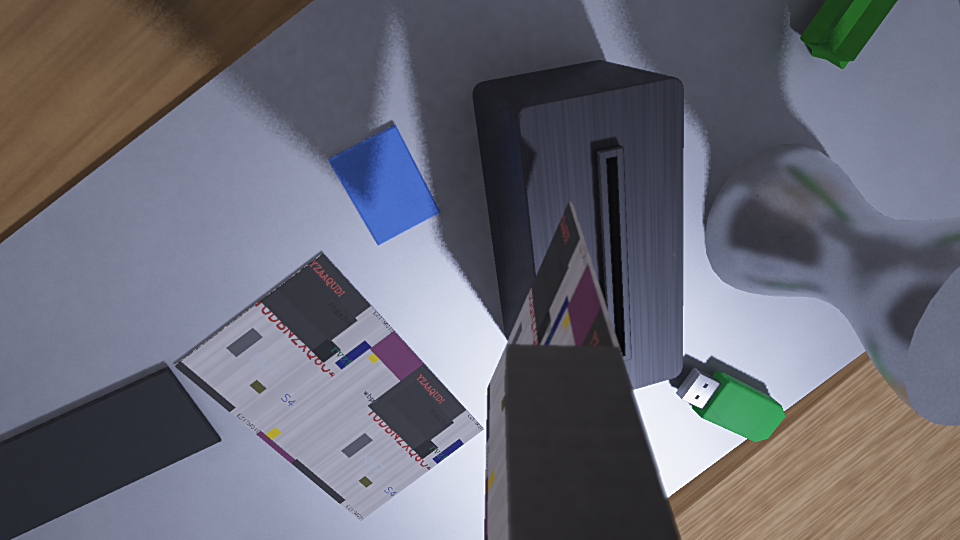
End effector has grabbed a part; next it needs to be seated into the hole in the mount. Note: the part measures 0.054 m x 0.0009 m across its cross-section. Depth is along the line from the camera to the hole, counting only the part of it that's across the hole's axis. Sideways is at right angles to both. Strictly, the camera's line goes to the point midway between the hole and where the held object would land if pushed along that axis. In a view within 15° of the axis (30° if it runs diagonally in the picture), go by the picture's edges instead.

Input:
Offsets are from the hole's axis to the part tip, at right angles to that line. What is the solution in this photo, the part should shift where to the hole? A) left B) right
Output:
B
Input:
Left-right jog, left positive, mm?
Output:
-22 mm
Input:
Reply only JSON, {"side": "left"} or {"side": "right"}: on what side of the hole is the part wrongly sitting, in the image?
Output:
{"side": "left"}
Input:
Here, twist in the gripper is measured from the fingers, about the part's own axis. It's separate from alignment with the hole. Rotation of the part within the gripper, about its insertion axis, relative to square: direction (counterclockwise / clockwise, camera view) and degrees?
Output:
clockwise, 18.6°
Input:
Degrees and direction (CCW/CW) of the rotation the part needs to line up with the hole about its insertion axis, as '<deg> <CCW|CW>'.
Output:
27.3 CCW
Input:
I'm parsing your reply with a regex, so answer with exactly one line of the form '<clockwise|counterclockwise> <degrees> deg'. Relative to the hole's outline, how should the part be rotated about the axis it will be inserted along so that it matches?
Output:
counterclockwise 27.3 deg
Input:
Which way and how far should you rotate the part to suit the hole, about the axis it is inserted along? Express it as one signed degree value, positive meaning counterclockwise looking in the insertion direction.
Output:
+27.3°
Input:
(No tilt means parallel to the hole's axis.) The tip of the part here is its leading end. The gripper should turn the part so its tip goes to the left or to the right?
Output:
So the tip goes to the left.
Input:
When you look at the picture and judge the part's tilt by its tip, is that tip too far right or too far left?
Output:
The tip is too far right.
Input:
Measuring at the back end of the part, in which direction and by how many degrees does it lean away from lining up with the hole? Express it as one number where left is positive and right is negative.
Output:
+13.3°
